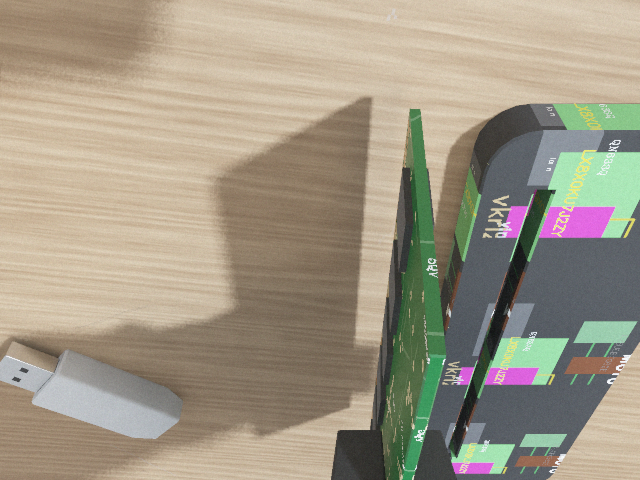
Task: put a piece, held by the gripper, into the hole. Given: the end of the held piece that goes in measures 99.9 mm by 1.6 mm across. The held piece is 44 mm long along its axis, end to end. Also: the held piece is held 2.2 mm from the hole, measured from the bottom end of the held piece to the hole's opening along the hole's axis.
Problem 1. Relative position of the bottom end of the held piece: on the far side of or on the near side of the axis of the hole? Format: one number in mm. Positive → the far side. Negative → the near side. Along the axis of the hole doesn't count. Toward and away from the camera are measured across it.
-23.8
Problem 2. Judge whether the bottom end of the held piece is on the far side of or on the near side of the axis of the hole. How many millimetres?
23.8 mm to the near side
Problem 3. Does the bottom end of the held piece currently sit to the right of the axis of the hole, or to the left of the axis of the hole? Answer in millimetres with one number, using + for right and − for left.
-19.4
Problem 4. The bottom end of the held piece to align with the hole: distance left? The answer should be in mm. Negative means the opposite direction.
-19.4
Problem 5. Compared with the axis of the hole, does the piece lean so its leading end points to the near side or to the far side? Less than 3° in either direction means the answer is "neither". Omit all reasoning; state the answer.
neither
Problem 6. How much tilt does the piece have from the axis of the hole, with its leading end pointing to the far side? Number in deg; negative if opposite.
1
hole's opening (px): (485, 360)
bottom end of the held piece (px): (387, 318)
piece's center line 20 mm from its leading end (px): (388, 404)
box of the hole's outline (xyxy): [446, 196, 551, 456]
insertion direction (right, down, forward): [0.00, -0.69, 0.72]
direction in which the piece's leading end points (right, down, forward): [0.07, -0.69, 0.72]
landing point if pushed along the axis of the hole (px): (386, 310)
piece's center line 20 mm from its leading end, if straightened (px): (396, 405)
